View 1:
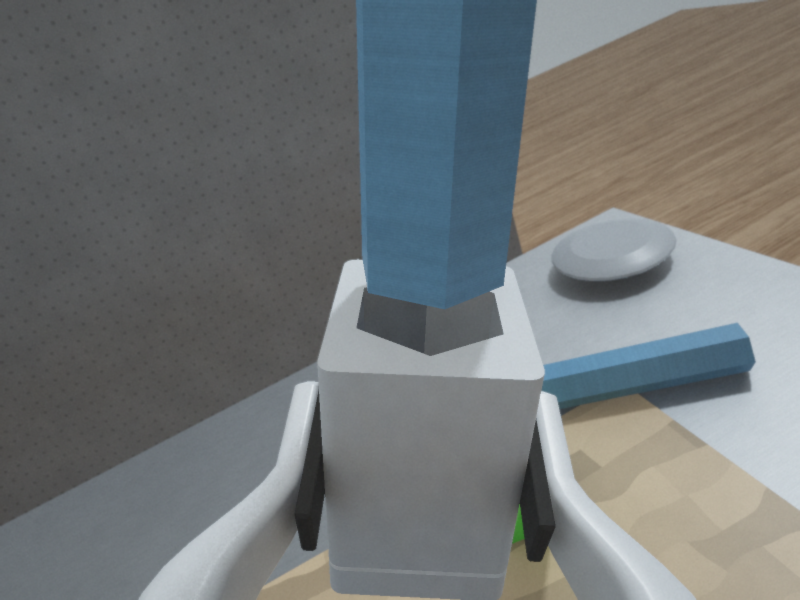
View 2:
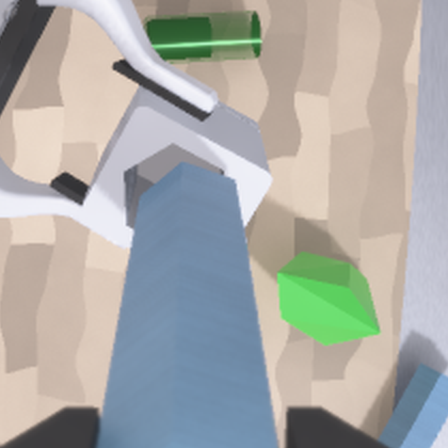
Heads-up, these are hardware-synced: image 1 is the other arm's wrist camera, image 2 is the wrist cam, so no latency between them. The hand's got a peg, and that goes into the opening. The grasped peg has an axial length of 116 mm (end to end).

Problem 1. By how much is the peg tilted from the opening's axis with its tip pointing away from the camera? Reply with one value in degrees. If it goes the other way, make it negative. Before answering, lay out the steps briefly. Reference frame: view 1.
If it were straight, the peg would be seen about 63° from end-on
It's seen about 63° from end-on
Its tail end leans 63 - 63 = 0°
Answer: 0

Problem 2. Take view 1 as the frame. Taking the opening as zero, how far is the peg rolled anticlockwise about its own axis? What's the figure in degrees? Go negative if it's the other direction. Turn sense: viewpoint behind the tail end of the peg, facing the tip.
9

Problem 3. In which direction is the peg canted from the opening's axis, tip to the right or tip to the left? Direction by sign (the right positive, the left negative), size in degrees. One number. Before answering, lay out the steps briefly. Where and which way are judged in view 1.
Tip at (429, 271)
30 mm back along its center line: (437, 86)
If it were straight, that would be at (440, 86)
The difference has a component of 3.1 px to the left
At about 6.9 px/mm, that's 3.1 / 6.9 = 0.4 mm
Its tail end leans asin(0.4 / 30) = 1° that way, so its tip points to the right
Answer: 1

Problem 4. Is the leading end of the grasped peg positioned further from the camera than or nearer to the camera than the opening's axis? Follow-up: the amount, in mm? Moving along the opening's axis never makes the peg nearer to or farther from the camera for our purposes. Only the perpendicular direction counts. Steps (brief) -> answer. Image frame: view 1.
View 1: tip at (429, 271), opening at (429, 309)
View 2: tip at (192, 214), opening at (174, 198)
Let g be the gap along the axis, d the offset away from view 1's camera, and s the offset to the right in view 1
s ≈ -0.3 mm
In view 1 it looks 6.5 mm out along the axis: 0.86 g + 0.51 d = 6.5
In view 2 it looks 4.6 mm across the axis (right is positive): 0.9 d - 0.44 s = 4.6
Solving: g = 4.6 mm, d = 5.0 mm
Answer: further, 5.0 mm
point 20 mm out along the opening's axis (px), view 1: (436, 195)
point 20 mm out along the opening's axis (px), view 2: (171, 227)
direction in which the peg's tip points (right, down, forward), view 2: [0.00, -0.30, 0.96]
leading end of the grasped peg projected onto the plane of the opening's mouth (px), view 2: (192, 207)
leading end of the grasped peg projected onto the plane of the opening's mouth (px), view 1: (428, 295)
